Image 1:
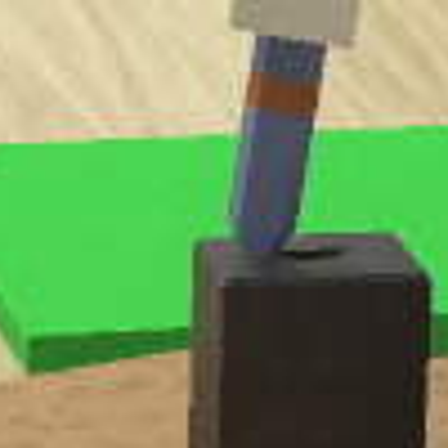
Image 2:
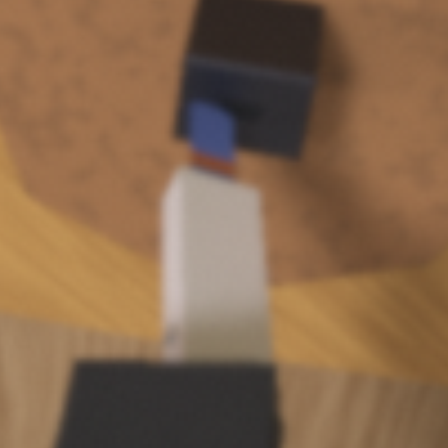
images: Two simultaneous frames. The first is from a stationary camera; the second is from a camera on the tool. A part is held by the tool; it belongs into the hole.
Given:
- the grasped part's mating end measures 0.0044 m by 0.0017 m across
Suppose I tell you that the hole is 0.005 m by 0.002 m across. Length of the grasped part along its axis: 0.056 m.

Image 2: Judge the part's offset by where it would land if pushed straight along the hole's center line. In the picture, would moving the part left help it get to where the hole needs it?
No

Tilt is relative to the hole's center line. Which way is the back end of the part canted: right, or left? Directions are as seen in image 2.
It's canted right.

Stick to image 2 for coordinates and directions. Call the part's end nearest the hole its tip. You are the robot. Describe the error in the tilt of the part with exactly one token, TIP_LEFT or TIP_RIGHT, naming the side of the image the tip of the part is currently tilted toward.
TIP_LEFT
